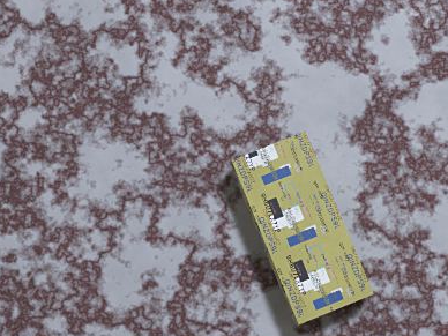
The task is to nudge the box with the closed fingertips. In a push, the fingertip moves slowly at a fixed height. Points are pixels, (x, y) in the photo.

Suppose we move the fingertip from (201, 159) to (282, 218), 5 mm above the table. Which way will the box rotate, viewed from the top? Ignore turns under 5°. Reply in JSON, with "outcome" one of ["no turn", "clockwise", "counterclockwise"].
{"outcome": "clockwise"}
